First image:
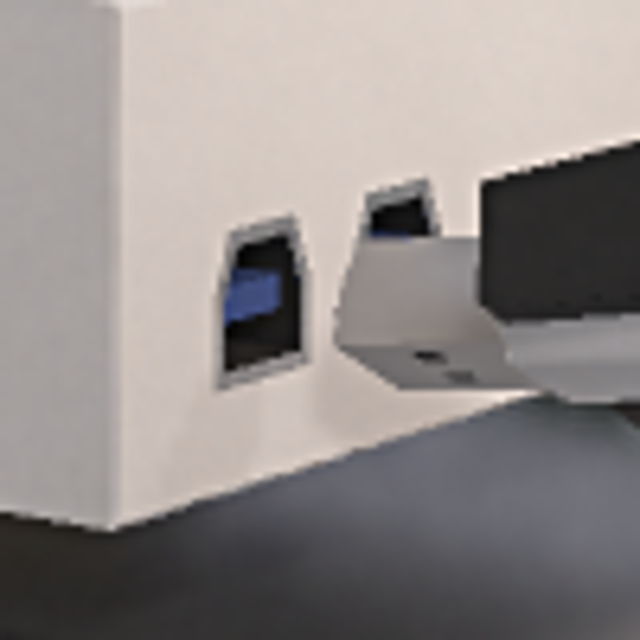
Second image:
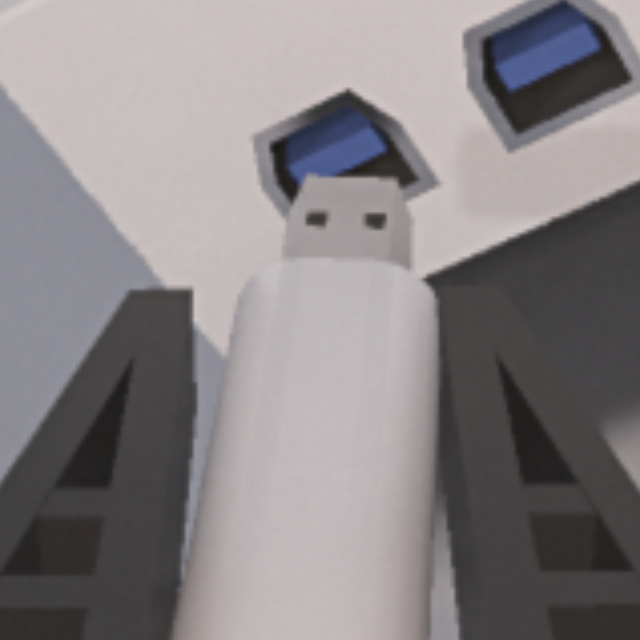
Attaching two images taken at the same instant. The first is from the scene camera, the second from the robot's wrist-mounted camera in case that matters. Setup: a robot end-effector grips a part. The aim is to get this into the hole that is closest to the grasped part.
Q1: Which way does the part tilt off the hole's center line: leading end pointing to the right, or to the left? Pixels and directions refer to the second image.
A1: right
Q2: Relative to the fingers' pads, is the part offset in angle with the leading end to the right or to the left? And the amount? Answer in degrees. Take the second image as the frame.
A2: right, 4 deg
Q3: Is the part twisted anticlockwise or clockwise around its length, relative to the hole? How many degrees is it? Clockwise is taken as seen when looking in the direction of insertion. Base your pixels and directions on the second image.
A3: clockwise, 30 deg
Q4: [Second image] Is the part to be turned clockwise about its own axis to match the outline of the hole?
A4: no
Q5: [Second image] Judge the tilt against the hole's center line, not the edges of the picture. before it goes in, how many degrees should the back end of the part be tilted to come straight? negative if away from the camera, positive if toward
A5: -8°
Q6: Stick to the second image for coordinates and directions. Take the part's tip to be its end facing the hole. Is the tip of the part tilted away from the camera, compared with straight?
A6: Yes
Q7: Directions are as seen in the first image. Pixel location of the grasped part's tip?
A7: (373, 312)
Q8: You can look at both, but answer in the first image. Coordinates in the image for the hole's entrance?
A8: (261, 300)
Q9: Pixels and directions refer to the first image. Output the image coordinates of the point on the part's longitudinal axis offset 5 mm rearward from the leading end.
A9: (444, 310)
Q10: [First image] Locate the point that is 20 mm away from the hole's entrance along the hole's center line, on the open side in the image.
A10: (550, 344)
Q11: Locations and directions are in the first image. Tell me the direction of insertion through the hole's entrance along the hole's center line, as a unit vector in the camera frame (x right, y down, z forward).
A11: [-0.70, -0.05, 0.71]
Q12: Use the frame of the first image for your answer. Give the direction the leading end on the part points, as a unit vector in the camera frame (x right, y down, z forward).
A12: [-0.69, 0.11, 0.71]
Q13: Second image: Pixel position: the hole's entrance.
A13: (336, 165)
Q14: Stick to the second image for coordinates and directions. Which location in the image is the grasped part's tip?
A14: (350, 226)
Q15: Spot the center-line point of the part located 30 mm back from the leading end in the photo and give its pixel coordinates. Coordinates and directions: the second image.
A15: (317, 512)
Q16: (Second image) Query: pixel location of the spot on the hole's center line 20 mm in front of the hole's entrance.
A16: (341, 364)
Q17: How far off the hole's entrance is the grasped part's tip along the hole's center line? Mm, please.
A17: 7.3 mm
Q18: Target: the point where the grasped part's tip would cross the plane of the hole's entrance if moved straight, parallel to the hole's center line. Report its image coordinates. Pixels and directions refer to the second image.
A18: (348, 159)
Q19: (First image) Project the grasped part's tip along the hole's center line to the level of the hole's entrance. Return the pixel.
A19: (270, 297)
